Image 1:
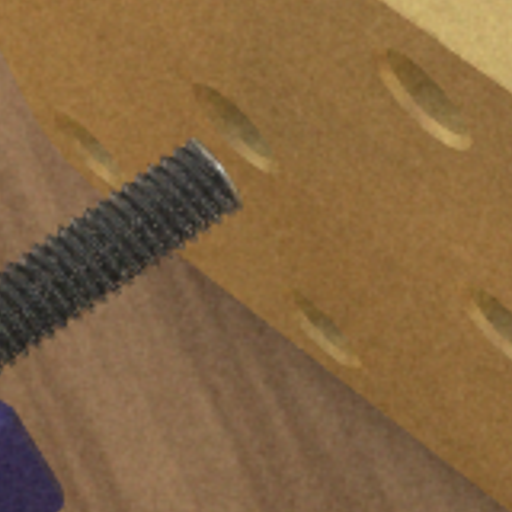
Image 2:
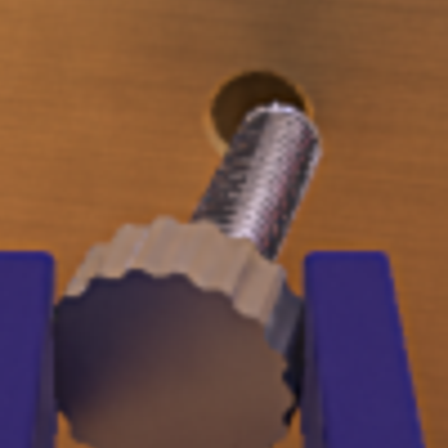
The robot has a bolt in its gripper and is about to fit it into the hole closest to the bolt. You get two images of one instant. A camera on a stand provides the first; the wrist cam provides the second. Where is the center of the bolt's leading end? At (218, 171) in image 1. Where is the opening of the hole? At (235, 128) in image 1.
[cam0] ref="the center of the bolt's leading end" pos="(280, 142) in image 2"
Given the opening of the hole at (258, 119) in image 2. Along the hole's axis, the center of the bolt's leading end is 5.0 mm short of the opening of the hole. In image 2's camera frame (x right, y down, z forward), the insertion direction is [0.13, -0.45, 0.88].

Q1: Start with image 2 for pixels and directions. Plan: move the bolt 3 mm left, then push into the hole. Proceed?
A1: Not yet. Tilt the bolt's tail end 8° right, pivoting on its tip. Then make that move, and push it straight in.
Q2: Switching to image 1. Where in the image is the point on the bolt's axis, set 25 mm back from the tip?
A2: (17, 309)
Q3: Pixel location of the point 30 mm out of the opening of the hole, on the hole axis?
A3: (19, 313)
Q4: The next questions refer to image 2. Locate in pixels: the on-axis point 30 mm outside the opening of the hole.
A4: (229, 257)
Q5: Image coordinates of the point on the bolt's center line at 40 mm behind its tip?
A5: (186, 335)
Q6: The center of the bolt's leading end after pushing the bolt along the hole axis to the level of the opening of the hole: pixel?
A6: (284, 121)
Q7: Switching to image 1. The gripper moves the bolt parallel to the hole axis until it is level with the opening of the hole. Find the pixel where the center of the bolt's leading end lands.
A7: (253, 141)
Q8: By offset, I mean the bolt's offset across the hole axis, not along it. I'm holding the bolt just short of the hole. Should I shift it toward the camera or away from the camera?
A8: I should shift it away from the camera.
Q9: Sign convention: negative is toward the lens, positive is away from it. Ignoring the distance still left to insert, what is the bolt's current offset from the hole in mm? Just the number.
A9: -2
